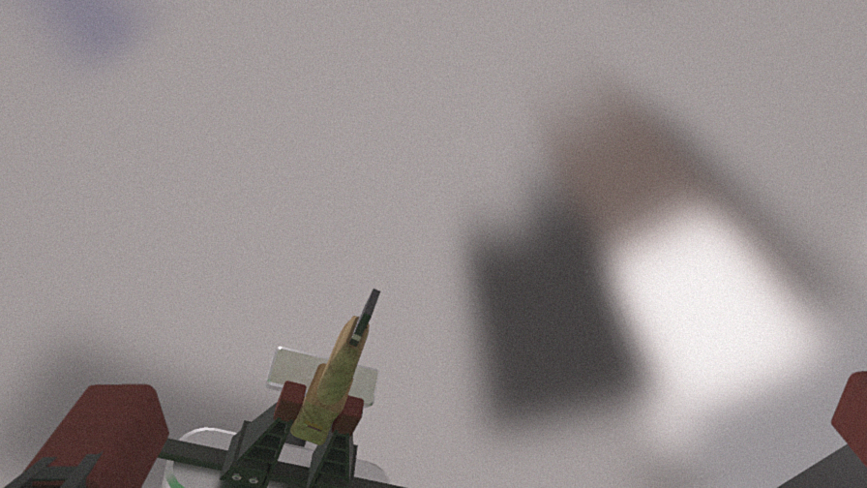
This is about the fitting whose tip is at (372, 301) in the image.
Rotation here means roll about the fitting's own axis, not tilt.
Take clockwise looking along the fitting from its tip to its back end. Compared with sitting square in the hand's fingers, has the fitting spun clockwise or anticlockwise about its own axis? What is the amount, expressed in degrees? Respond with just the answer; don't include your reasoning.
9 degrees clockwise
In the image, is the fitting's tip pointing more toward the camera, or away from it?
toward
